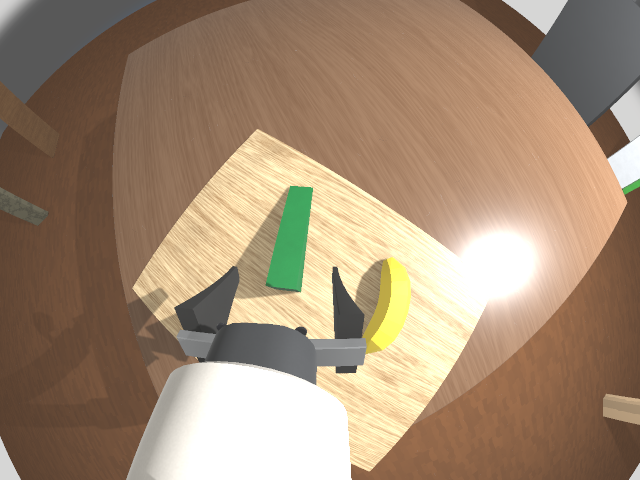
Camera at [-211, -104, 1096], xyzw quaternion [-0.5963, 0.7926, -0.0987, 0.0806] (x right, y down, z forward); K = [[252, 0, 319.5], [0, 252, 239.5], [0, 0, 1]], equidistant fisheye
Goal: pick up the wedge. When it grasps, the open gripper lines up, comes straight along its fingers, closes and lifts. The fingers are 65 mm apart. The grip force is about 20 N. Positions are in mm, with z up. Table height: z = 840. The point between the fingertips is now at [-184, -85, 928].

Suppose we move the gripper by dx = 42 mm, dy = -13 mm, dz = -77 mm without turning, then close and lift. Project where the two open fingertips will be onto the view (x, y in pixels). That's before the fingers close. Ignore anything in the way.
[266, 240] and [329, 239]

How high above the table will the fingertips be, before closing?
11 mm

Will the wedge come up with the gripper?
Yes

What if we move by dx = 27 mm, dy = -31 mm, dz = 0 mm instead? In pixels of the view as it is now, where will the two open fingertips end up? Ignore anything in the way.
[271, 225] and [363, 224]

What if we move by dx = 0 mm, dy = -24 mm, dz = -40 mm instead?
[280, 271] and [358, 271]

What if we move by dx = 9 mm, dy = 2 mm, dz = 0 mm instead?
[233, 261] and [325, 261]

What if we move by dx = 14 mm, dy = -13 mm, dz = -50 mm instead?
[266, 261] and [339, 261]

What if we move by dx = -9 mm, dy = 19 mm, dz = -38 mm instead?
[235, 294] and [311, 295]

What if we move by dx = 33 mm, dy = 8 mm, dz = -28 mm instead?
[232, 241] and [309, 241]

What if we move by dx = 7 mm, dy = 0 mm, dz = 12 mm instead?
[230, 261] and [329, 261]

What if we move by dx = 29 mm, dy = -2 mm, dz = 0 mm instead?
[233, 233] and [323, 232]
